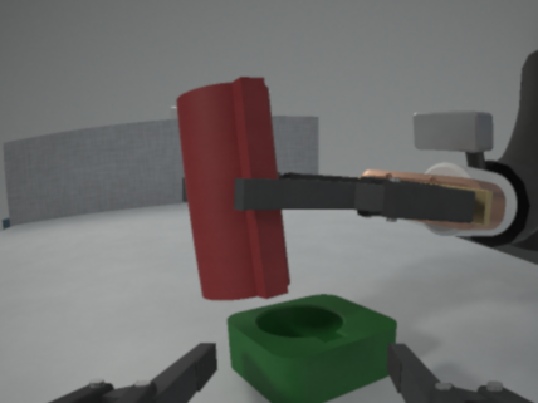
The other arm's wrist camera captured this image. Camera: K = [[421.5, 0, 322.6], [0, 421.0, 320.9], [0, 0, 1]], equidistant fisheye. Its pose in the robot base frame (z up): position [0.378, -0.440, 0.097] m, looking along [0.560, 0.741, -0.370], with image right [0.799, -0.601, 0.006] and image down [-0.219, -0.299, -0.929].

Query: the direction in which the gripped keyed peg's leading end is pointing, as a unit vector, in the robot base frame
[0.05, -0.11, -0.99]

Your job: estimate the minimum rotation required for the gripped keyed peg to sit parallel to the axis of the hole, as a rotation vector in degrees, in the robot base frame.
[7, 3, 0]

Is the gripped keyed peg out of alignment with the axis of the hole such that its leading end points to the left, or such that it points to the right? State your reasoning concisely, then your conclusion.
Leading end at (246, 288)
50 mm back along its center line: (231, 176)
If it were straight, that would be at (241, 175)
The difference has a component of 11.3 px to the left
At about 2.33 px/mm, that's 11.3 / 2.33 = 4.8 mm
Its top leans asin(4.8 / 50) = 6° that way, so its leading end points to the right
Answer: Right

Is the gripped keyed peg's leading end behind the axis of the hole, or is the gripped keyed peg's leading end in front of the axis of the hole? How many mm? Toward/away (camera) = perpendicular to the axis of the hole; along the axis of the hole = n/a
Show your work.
Leading end at (246, 288), hole at (300, 319)
Gap along the axis ≈ 16.8 mm
Pushed straight in, it lands at (248, 323)
Its miss has a component of 1.6 px toward the viewer
Scale that way ≈ 0.79 px/mm
Offset = 1.6 / 0.79 = 2.0 mm
Answer: 2.0 mm in front

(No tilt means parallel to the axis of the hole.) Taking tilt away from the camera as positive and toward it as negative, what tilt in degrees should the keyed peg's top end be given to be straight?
-4°

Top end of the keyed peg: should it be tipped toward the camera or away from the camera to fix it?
toward
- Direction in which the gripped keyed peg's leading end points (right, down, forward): [0.10, 0.95, 0.31]
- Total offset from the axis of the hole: 24.4 mm
